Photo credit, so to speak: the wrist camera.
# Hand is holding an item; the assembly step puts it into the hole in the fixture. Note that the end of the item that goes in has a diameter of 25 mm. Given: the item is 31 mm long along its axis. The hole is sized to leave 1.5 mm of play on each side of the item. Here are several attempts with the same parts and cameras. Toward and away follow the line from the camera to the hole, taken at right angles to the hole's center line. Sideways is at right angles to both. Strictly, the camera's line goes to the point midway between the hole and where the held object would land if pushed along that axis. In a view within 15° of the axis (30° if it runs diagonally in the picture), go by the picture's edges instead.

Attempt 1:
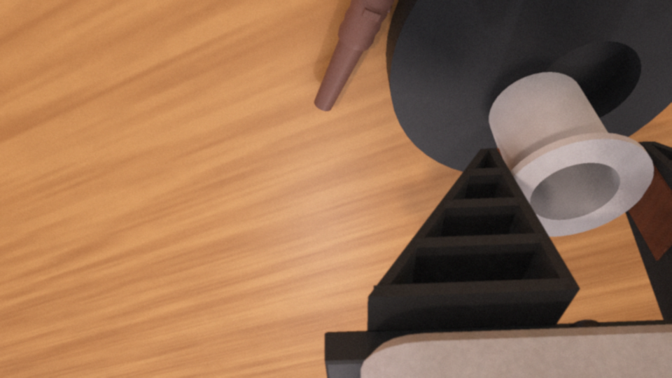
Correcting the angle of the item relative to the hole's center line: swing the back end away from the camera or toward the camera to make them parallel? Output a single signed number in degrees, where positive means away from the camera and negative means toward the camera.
0.9

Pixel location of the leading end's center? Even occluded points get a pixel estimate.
[534, 110]

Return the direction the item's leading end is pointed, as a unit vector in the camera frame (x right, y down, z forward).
[-0.01, -0.73, 0.68]

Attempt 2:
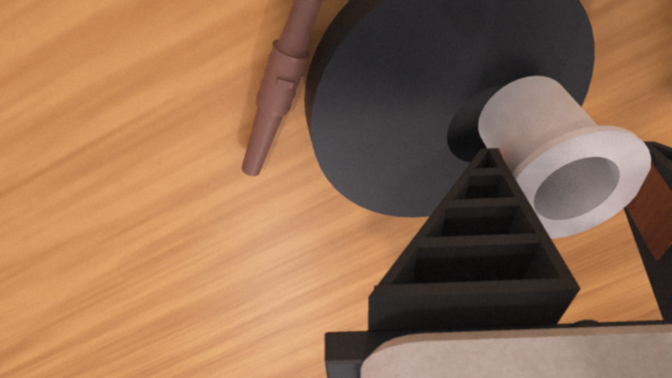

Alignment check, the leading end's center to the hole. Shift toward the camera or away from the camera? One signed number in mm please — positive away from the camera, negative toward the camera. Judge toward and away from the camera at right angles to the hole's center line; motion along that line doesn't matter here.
1.9

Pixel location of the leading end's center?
[521, 115]

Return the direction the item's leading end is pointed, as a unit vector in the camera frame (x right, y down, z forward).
[-0.11, -0.67, 0.73]

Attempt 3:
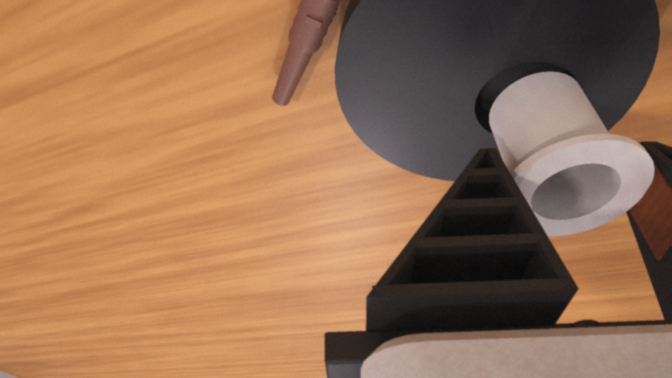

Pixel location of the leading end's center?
[534, 109]

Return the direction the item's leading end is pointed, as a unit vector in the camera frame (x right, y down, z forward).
[-0.02, -0.74, 0.67]
